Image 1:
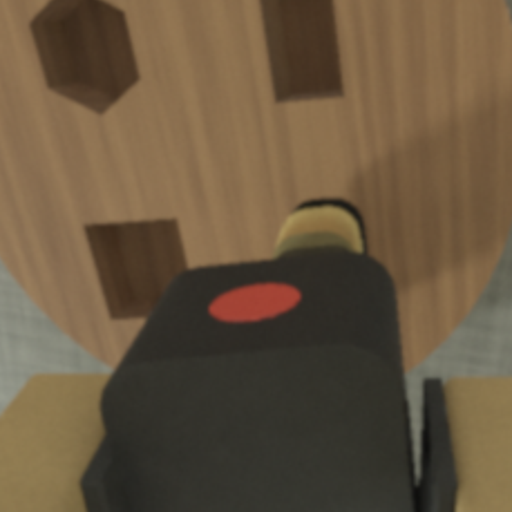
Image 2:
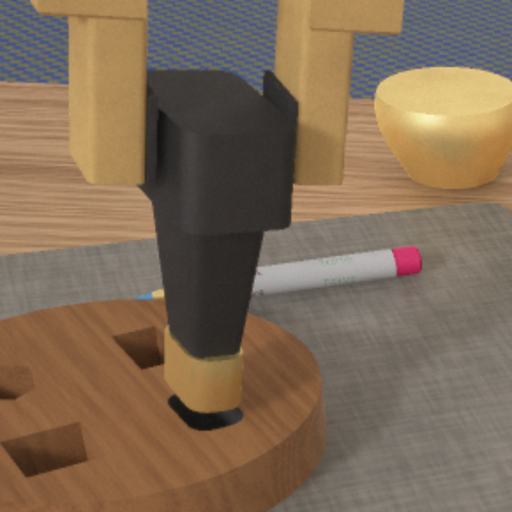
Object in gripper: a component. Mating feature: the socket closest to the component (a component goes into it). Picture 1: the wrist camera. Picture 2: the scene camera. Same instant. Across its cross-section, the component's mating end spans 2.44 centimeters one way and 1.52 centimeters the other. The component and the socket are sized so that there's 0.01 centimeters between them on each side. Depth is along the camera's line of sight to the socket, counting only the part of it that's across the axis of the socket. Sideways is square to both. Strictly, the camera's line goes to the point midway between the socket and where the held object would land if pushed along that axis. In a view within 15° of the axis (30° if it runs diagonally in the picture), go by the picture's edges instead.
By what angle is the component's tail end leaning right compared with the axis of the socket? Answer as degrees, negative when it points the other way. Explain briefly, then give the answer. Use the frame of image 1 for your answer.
Tip at [325, 268]
50 mm back along its center line: [304, 388]
If it were straight, that would be at [251, 376]
The difference has a component of 51.6 px right
At about 6.79 px/mm, that's 51.6 / 6.79 = 7.6 mm
Its tail end leans asin(7.6 / 50) = 9° that way, so its tip points left
Answer: +9

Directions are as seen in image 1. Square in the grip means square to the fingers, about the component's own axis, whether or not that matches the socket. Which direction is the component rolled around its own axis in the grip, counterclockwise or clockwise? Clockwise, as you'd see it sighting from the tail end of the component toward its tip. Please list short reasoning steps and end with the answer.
Across its tip, its midline runs from [289, 272] to [362, 264]
Square in the fingers, that would run from [288, 268] to [362, 269]
So it's rolled about 7° counterclockwise
Answer: counterclockwise

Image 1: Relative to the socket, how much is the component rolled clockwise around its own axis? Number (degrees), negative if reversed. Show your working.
Across its tip, its midline runs from [289, 272] to [362, 264]
Matched to the socket, that would run from [289, 272] to [362, 264]
So it's rolled about 0°
Answer: 0

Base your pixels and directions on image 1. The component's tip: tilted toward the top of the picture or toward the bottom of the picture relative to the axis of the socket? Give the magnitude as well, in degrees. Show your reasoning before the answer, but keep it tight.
Tip at [325, 268]
50 mm back along its center line: [304, 388]
If it were straight, that would be at [251, 376]
The difference has a component of 10.7 px toward the bottom of the picture
At about 6.33 px/mm, that's 10.7 / 6.33 = 1.7 mm
Its tail end leans asin(1.7 / 50) = 2° that way, so its tip points toward the top of the picture
Answer: 2° up

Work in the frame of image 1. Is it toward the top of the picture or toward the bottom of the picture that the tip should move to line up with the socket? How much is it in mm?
0.0 mm

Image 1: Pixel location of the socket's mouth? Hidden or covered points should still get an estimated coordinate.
[331, 260]

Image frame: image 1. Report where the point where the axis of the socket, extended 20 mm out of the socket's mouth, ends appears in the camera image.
[308, 293]

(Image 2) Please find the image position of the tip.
[202, 391]

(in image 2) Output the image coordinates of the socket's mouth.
[205, 408]

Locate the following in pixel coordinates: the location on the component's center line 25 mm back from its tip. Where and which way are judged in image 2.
[205, 310]

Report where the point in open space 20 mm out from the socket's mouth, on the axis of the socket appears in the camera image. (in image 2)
[195, 344]

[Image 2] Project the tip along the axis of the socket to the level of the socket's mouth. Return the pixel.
[205, 408]

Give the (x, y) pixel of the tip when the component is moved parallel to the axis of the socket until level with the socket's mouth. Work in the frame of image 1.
[331, 260]
